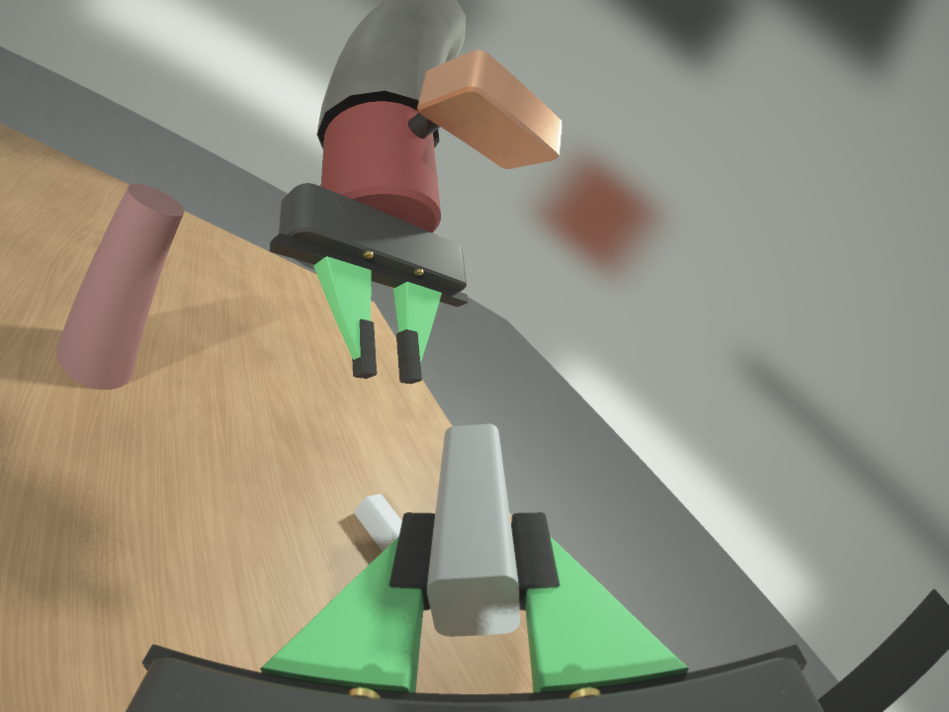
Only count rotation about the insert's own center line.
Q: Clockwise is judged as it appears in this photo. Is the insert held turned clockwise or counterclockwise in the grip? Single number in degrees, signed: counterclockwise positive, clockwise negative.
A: 5
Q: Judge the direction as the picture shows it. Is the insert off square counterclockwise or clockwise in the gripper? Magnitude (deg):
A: Counterclockwise, 5°
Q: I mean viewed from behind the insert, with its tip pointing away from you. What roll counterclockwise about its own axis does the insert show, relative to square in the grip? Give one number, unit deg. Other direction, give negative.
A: 5
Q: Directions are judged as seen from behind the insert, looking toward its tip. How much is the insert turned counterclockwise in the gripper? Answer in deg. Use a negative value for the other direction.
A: 5
